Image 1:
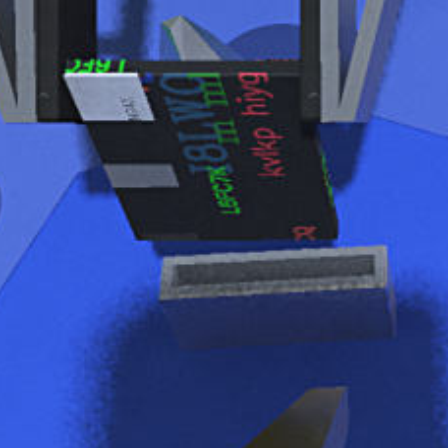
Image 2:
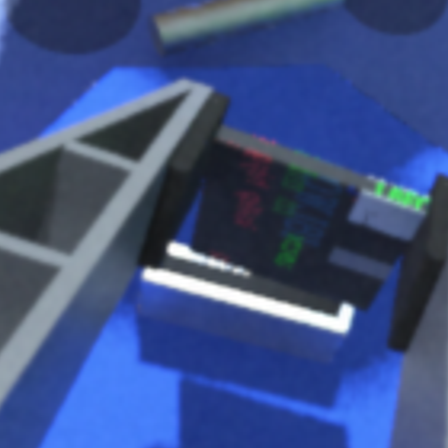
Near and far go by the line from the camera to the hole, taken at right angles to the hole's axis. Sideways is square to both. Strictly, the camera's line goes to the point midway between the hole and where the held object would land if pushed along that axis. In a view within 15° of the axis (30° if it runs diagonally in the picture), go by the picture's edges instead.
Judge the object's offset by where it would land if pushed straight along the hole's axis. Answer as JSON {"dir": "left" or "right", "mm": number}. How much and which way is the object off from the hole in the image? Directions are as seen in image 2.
{"dir": "right", "mm": 3.1}

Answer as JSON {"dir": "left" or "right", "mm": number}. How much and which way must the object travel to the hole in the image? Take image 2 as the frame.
{"dir": "left", "mm": 3.1}

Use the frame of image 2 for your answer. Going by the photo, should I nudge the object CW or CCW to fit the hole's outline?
Nudge it 3.2° CCW.

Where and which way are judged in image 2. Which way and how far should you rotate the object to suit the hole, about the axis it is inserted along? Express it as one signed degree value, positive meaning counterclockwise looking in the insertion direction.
+3.2°
